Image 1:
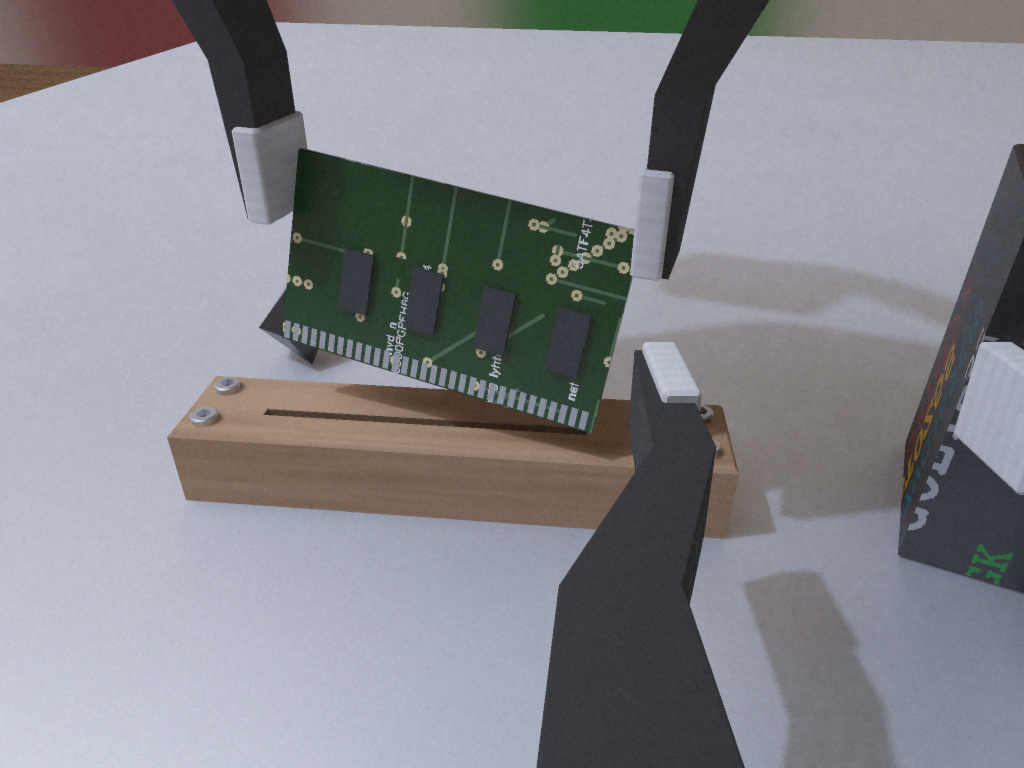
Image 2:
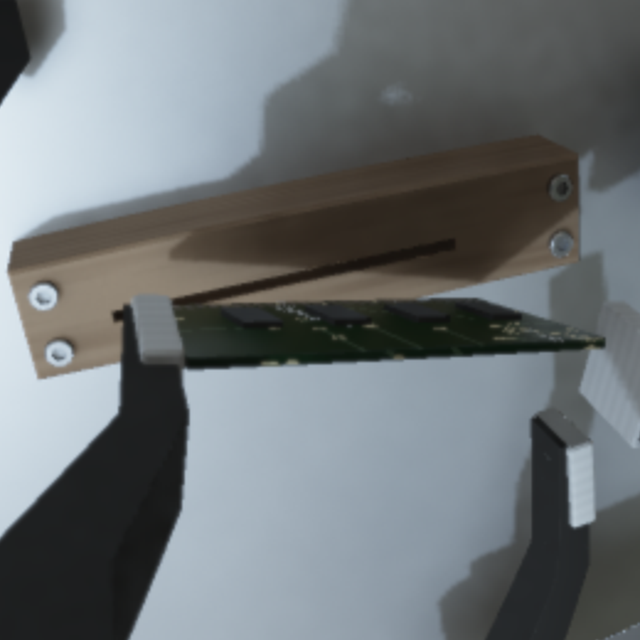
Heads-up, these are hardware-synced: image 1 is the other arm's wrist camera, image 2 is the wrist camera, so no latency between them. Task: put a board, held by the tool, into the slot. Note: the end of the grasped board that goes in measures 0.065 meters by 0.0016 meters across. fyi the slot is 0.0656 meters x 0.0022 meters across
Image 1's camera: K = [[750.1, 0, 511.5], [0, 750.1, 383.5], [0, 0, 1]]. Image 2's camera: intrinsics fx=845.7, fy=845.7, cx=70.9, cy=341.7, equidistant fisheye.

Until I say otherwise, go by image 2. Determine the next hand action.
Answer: Tilt the board's tail end 7° to the left and 14° toward the bottom of the picture, pivoting on its leading end. Turn it 13° anticlockwise, as seen from its tail end. Shift the board 2 mm to the left and 1 mm toward the top of the picture. Then slide it straight in.
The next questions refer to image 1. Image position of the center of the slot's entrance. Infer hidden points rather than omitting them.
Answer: (423, 421)
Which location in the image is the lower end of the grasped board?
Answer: (430, 382)
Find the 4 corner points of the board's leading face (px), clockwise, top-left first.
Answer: (287, 339), (291, 337), (586, 429), (585, 432)
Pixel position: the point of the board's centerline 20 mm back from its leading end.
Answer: (447, 283)
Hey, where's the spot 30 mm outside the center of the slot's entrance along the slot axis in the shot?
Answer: (414, 285)
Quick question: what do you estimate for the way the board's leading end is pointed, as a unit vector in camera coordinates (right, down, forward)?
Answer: [-0.19, 0.91, 0.36]
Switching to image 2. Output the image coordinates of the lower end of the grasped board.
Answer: (317, 305)
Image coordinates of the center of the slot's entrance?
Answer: (290, 279)
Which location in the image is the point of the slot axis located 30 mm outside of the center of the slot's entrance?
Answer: (336, 353)
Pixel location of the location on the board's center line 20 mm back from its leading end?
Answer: (369, 327)
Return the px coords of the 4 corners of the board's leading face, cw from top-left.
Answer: (138, 305), (470, 297), (469, 306), (138, 315)
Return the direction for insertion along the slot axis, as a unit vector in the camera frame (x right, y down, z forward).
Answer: [0.00, -0.43, 0.90]
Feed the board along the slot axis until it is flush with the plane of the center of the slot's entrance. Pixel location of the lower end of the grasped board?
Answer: (303, 283)
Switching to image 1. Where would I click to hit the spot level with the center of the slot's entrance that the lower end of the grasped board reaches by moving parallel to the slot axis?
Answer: (433, 425)
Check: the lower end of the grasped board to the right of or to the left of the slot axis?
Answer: right
